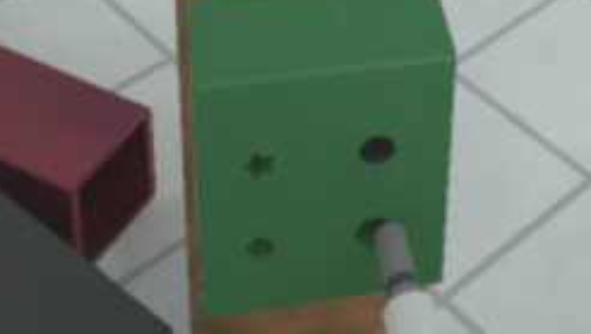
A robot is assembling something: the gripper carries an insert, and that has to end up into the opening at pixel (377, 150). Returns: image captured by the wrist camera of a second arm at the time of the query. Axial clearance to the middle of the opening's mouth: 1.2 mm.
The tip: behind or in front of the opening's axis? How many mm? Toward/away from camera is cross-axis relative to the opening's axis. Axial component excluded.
14 mm behind
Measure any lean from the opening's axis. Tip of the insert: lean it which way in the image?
Right
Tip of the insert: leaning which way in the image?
Left
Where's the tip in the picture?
(389, 234)
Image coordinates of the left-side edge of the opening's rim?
(359, 155)
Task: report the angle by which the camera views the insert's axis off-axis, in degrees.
48
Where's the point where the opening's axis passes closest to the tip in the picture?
(378, 157)
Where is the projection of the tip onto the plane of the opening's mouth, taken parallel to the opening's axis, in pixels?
(387, 226)
